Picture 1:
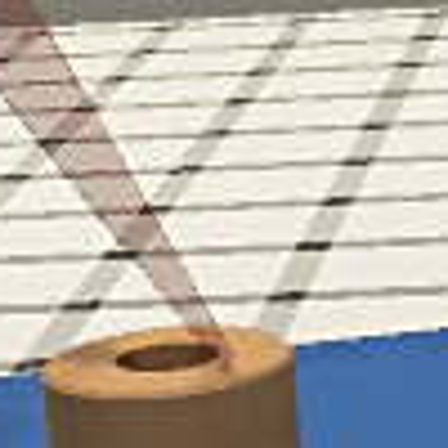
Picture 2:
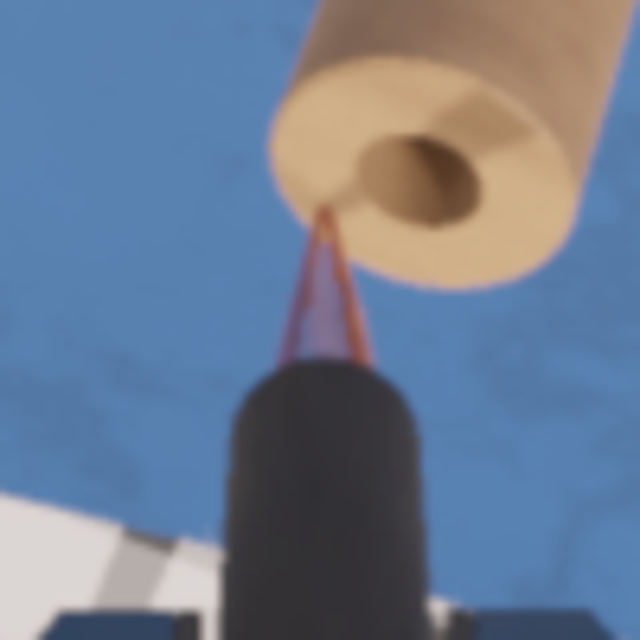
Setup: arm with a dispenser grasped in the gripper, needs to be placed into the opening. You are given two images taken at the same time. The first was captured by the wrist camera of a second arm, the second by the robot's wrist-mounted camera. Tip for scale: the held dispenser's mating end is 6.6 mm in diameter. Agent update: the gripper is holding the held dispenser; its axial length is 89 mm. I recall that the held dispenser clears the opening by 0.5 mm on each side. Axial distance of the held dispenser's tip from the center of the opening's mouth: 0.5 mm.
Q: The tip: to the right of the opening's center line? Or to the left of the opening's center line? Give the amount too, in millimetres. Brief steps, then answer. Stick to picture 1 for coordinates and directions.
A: Tip at (228, 363), opening at (167, 356)
Gap along the axis ≈ 0.5 mm
Pushed straight in, it lands at (229, 370)
Its miss has a component of 60.5 px right
Scale that way ≈ 14.25 px/mm
Offset = 60.5 / 14.25 = 4.2 mm
Answer: Right, 4.2 mm

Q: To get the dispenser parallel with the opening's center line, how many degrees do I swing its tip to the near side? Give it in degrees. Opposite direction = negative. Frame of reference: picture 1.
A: -12

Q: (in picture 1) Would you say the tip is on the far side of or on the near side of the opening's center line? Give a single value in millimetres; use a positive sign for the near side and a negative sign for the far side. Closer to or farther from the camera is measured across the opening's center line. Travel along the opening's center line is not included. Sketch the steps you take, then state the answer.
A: Picture 1: tip at (228, 363), opening at (167, 356)
Picture 2: tip at (324, 215), opening at (419, 181)
Let g be the gap along the axis, d the offset away from picture 1's camera, and s the offset to the right in picture 1
s ≈ 4.2 mm
In picture 1 it looks -0.9 mm out along the axis: 0.96 g + 0.27 d = -0.9
In picture 2 it looks -4.6 mm across the axis (right is positive): 0.99 d + 0.11 s = -4.6
Solving: g = 0.5 mm, d = -5.1 mm
Answer: 5.1

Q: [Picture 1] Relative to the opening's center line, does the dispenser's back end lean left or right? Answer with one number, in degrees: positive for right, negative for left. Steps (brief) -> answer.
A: Tip at (228, 363)
20 mm back along its center line: (67, 126)
If it were straight, that would be at (204, 83)
The difference has a component of 141.7 px left
At about 14.62 px/mm, that's 141.7 / 14.62 = 9.7 mm
Its back end leans asin(9.7 / 20) = 29° that way, so its tip points right
Answer: -29
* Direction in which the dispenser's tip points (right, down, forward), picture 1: [0.55, 0.83, 0.07]
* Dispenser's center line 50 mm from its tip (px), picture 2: (324, 588)
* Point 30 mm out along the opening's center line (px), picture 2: (282, 590)
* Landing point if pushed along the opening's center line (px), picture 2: (326, 209)

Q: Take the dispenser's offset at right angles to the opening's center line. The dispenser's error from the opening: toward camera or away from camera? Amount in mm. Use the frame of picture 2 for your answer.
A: Away from camera, 4.8 mm.
